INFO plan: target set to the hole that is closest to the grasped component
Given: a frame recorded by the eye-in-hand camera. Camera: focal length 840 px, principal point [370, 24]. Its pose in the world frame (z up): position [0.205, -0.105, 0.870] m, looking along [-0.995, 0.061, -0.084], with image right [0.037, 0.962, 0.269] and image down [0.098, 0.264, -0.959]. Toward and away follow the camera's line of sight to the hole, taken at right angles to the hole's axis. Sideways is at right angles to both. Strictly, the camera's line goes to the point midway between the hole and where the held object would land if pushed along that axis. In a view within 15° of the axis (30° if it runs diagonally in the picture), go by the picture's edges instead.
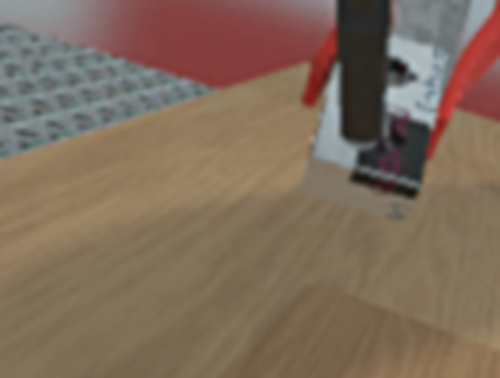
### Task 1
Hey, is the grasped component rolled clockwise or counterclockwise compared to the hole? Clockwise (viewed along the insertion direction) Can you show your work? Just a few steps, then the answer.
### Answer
Across its tip, its midline runs from [340, 132] to [383, 132]
Matched to the hole, that would run from [341, 128] to [383, 136]
So it's rolled about 12° counterclockwise
=> counterclockwise
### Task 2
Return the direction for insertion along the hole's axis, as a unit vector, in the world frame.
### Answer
[-0.72, 0.00, -0.69]
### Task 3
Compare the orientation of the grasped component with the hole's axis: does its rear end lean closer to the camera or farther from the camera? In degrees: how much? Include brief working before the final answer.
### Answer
Tip at [362, 132]
30 mm back along its center line: [362, 62]
If it were straight, that would be at [394, 54]
The difference has a component of 17.3 px closer to the camera
At about 4.23 px/mm, that's 17.3 / 4.23 = 4.1 mm
Its rear end leans asin(4.1 / 30) = 8° that way, so its tip points farther from the camera
=> 8° closer
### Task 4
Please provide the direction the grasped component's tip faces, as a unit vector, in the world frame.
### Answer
[-0.78, 0.18, -0.60]
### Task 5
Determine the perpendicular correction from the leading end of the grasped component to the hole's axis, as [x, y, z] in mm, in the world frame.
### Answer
[-2.1, 4.4, 2.2]
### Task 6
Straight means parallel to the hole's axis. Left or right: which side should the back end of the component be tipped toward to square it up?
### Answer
Right
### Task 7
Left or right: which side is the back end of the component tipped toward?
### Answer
Left
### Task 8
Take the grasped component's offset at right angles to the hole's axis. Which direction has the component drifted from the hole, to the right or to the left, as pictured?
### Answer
It has drifted to the left.
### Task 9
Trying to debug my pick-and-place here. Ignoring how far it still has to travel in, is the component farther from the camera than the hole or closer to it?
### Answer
Closer
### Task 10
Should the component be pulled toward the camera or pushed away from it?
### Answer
pushed
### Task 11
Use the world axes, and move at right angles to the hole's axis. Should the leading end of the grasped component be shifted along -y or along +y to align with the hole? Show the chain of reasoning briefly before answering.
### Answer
Move right ≈ 3.8 mm, along [0.12, 0.98, -0.13]
Move farther from the camera ≈ 3.8 mm, along [-0.68, 0.18, 0.71]
y: 3.8 × 0.98 + 3.8 × 0.18 = 4.4 mm
=> +y
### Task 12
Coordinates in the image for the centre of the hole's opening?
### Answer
[380, 133]
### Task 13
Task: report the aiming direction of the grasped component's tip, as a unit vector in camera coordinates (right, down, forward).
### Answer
[-0.01, 0.55, 0.84]
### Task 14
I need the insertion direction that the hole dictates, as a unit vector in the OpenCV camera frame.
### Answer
[-0.21, 0.59, 0.78]
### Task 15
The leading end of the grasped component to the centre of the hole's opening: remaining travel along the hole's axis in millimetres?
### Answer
3.5 mm
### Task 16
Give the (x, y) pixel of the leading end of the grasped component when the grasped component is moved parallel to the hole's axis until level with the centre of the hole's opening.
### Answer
[358, 140]
